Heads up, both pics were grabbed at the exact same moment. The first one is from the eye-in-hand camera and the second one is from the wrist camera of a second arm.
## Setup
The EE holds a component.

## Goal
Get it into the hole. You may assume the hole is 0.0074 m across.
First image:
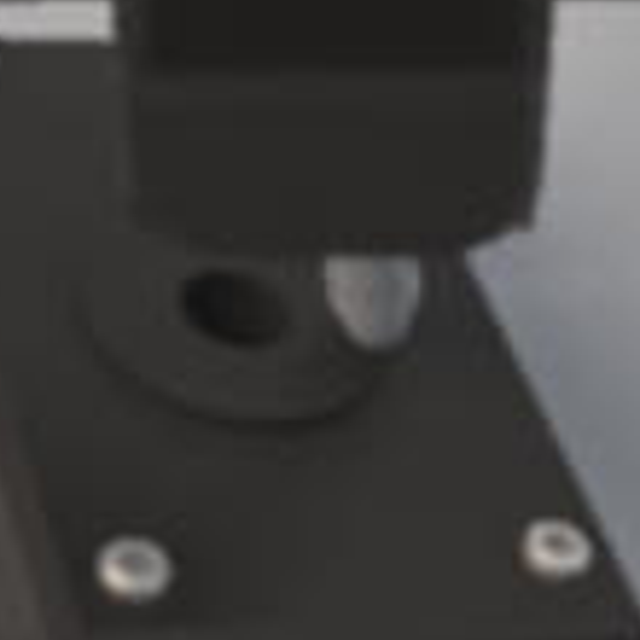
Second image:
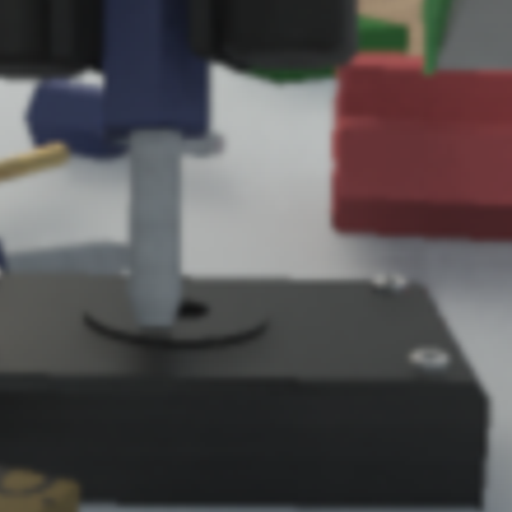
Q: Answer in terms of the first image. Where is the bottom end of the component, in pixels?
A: (378, 327)

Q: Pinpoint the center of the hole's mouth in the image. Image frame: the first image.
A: (235, 308)

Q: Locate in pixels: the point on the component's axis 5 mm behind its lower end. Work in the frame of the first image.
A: (371, 273)

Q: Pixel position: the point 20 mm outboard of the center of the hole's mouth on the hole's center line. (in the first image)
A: (316, 56)

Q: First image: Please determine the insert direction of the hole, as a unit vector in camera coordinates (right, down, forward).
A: [-0.24, 0.77, 0.59]

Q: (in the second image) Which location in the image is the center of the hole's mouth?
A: (176, 309)

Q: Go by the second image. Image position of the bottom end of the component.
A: (155, 326)

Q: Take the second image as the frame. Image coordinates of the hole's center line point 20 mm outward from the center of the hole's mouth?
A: (184, 131)

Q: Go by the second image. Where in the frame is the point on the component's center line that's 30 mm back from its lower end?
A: (156, 48)

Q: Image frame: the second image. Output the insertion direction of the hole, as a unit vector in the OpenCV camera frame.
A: [-0.05, 0.98, 0.18]

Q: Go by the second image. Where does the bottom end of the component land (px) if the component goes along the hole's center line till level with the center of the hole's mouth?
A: (154, 334)

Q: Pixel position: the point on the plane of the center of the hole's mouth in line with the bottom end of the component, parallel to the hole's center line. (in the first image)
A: (375, 336)

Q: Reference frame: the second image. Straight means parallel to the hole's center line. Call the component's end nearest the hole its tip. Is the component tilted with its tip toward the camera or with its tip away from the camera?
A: It's tilted 22° with its tip toward the camera.

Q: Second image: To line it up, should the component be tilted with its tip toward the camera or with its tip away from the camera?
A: Tilt it 22° with its tip away from the camera.

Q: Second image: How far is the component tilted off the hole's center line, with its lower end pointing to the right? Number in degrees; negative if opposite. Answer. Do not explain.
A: 2

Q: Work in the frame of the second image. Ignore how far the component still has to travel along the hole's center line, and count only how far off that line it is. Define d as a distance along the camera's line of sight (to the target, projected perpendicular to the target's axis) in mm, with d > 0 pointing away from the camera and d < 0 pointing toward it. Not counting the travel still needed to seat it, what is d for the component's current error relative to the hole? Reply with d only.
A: -9
